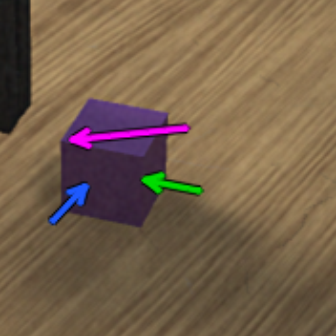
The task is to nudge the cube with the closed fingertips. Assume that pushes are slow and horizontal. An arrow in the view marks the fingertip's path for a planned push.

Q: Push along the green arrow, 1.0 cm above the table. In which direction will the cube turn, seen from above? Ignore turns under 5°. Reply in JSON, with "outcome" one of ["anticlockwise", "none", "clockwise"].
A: {"outcome": "none"}
